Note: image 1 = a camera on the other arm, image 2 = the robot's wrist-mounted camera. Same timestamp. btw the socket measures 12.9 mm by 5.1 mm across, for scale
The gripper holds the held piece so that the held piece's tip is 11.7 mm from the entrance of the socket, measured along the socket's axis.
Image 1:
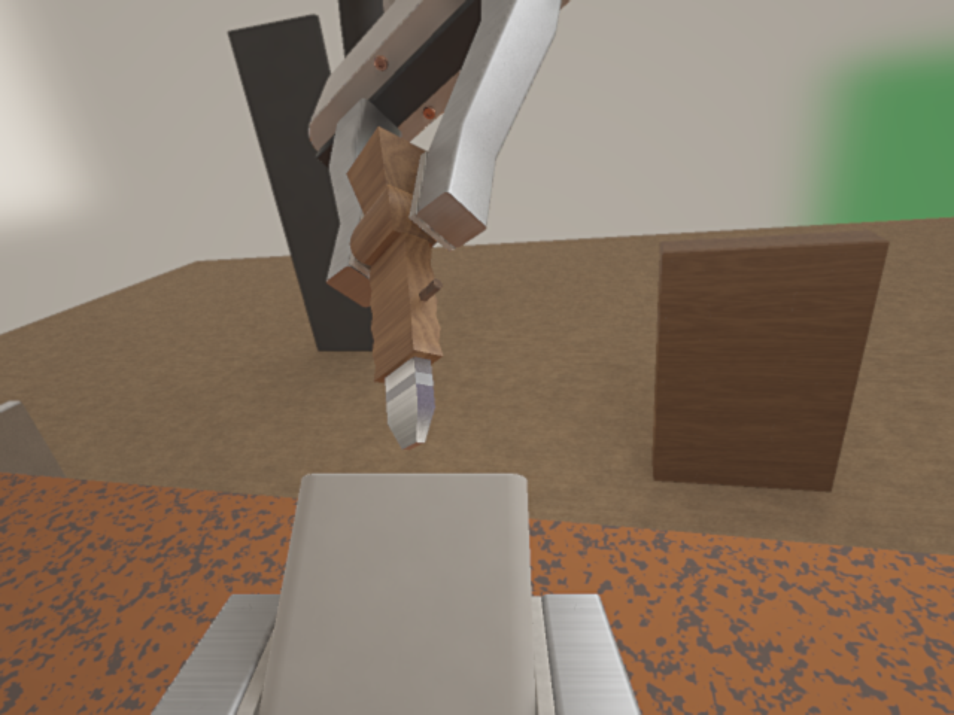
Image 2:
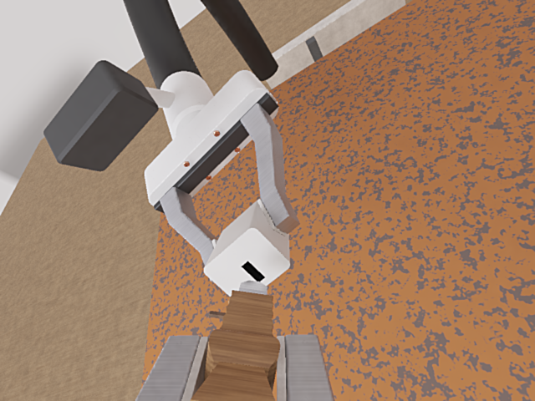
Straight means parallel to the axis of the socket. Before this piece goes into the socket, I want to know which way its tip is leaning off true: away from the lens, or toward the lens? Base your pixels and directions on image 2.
Away from the lens
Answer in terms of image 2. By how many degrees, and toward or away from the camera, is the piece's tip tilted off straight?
9 degrees, away from the camera.
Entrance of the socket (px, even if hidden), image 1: (419, 503)
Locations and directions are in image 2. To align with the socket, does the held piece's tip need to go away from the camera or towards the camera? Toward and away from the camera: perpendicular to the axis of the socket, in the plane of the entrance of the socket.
Away
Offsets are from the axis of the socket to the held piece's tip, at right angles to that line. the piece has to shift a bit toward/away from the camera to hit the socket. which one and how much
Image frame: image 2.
away, 1.6 mm
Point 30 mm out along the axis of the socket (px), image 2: (246, 311)
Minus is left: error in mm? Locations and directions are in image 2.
1.4 mm
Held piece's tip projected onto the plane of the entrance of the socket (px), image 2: (256, 269)
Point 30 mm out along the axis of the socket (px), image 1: (428, 367)
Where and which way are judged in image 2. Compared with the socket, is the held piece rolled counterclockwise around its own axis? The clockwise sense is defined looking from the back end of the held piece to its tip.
Yes
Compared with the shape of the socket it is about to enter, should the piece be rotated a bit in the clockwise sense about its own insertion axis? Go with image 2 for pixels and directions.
Yes
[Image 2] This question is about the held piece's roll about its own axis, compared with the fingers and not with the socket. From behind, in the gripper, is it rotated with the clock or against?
with
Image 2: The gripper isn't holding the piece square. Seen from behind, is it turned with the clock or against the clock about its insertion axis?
It's turned with the clock.
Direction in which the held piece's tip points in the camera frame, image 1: [0.13, 0.91, -0.40]
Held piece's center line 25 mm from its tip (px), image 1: (404, 337)
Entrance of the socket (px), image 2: (253, 272)
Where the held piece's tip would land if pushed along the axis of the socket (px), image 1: (408, 504)
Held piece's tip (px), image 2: (254, 282)
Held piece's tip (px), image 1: (413, 446)
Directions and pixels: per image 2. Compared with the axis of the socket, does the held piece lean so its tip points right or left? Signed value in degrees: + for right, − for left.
0
